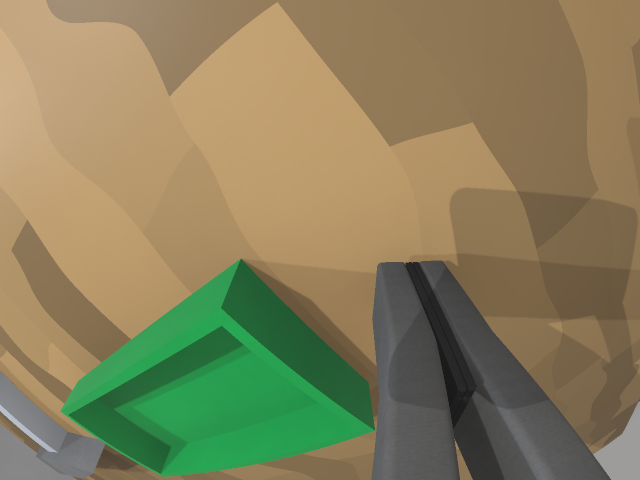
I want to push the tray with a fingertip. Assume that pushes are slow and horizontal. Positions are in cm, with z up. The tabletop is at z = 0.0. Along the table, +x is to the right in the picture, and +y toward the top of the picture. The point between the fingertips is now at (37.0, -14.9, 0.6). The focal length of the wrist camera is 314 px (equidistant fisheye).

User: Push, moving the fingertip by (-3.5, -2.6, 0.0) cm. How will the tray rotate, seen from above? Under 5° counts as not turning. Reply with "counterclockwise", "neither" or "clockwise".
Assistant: neither
